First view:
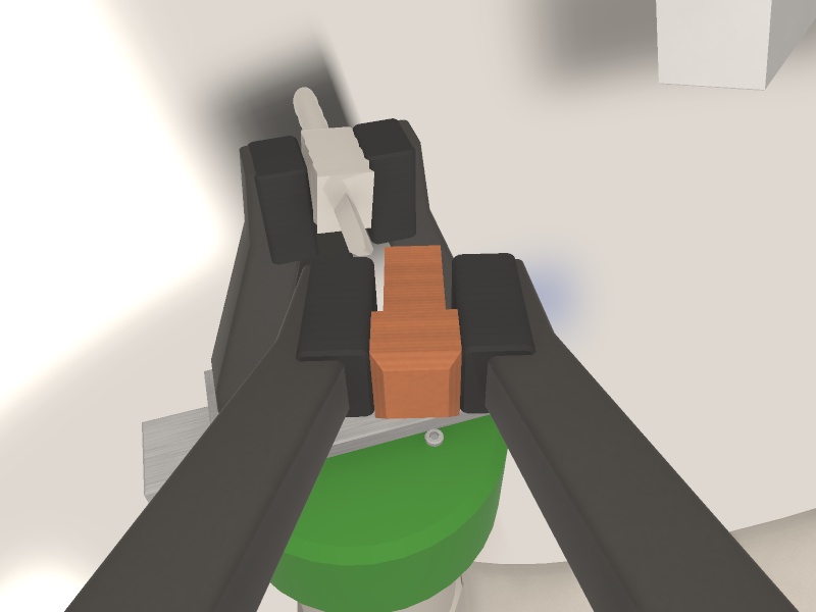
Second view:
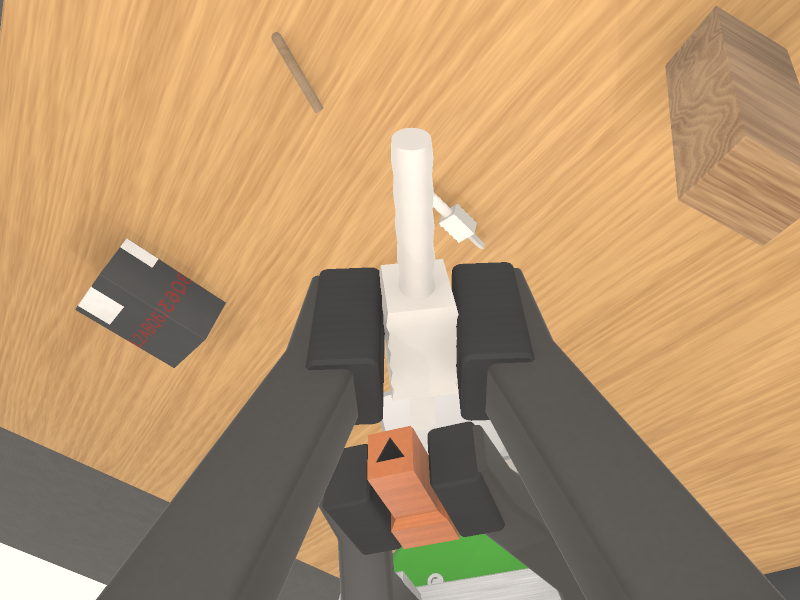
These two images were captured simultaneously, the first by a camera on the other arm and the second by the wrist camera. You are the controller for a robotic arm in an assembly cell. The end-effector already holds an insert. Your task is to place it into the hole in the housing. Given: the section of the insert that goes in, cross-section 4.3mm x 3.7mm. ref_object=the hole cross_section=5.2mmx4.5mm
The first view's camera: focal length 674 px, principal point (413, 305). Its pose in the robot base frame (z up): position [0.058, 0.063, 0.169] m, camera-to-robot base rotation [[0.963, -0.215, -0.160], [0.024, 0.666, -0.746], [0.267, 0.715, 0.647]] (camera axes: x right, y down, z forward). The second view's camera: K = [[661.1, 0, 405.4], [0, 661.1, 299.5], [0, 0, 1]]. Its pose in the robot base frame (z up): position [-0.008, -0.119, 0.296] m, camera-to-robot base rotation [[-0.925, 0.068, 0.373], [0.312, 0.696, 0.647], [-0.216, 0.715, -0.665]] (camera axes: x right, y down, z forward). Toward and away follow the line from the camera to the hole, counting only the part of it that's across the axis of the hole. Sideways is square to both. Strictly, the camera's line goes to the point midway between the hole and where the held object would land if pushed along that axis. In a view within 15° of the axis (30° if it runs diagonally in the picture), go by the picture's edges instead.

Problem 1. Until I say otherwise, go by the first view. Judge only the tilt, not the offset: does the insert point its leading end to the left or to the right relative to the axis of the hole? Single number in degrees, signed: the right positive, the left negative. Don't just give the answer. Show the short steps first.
Leading end at (365, 252)
50 mm back along its center line: (308, 110)
If it were straight, that would be at (373, 122)
The difference has a component of 64.2 px to the left
At about 4.53 px/mm, that's 64.2 / 4.53 = 14.2 mm
Its tail end leans asin(14.2 / 50) = 16° that way, so its leading end points to the right
=> 16
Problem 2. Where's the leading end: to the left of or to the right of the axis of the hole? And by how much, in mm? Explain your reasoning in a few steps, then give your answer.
Leading end at (365, 252), hole at (413, 270)
Gap along the axis ≈ 5.7 mm
Pushed straight in, it lands at (363, 273)
Its miss has a component of 49.5 px to the left
Scale that way ≈ 6.2 px/mm
Offset = 49.5 / 6.2 = 8.0 mm
=> left, 8.0 mm
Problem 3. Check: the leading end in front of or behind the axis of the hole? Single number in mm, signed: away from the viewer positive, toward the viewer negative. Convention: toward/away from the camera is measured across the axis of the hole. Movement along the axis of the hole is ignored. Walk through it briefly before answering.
Leading end at (365, 252), hole at (413, 270)
Gap along the axis ≈ 5.7 mm
Pushed straight in, it lands at (363, 273)
Its miss has a component of 4.4 px away from the viewer
Scale that way ≈ 4.92 px/mm
Offset = 4.4 / 4.92 = 0.9 mm
=> 0.9
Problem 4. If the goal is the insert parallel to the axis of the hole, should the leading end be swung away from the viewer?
no
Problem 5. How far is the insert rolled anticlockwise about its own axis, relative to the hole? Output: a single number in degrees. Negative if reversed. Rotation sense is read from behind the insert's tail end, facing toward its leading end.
6
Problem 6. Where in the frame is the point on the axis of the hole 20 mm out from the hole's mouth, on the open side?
(411, 204)
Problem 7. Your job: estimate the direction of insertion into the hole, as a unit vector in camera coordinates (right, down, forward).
[0.02, 0.65, -0.76]
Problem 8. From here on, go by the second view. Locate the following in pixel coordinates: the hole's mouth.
(390, 451)
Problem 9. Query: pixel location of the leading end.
(422, 427)
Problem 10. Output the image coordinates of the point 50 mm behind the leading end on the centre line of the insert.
(412, 171)
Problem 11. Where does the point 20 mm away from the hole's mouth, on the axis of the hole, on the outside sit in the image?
(349, 387)
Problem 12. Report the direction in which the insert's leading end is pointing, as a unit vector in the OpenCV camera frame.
[0.04, 0.78, 0.63]
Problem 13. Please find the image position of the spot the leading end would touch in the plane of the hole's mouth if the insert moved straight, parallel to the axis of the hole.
(431, 445)
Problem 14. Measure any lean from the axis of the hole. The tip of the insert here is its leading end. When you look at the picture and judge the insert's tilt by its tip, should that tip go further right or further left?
The tip should go further right.
